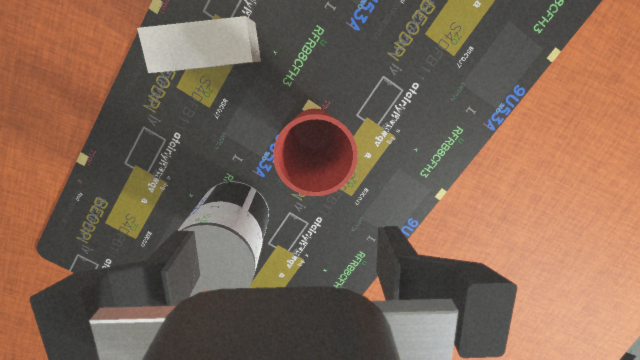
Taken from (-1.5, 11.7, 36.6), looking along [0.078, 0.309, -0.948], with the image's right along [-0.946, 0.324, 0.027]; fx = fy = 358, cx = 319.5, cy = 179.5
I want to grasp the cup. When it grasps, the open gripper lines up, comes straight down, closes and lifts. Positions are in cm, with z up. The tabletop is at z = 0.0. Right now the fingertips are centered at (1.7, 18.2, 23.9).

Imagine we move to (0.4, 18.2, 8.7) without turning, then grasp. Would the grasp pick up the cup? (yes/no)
yes

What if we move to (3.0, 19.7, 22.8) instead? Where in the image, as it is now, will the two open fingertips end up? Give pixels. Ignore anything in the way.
(194, 276) and (355, 272)

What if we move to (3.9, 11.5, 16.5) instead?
(148, 90) and (279, 89)
